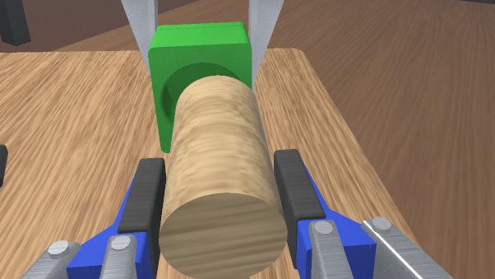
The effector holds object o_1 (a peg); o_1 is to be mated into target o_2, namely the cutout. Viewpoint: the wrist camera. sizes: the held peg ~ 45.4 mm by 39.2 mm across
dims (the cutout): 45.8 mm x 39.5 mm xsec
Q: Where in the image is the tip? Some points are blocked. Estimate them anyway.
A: [217, 111]
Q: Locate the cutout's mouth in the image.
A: [203, 101]
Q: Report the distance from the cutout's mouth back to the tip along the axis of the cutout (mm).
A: 2.8 mm
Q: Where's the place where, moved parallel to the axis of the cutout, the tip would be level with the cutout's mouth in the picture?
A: [217, 108]
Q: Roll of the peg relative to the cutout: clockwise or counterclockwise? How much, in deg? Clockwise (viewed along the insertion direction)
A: Counterclockwise, 7 deg
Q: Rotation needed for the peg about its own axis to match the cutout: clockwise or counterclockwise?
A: Clockwise
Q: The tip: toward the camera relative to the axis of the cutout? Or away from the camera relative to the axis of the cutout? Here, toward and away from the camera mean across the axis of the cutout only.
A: Away
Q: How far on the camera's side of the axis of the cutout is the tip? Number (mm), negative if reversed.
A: -4.0
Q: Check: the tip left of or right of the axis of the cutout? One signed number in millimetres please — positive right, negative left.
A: 6.5
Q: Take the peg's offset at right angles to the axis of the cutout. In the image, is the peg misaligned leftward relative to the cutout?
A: No
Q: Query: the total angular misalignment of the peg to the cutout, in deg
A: 0 deg
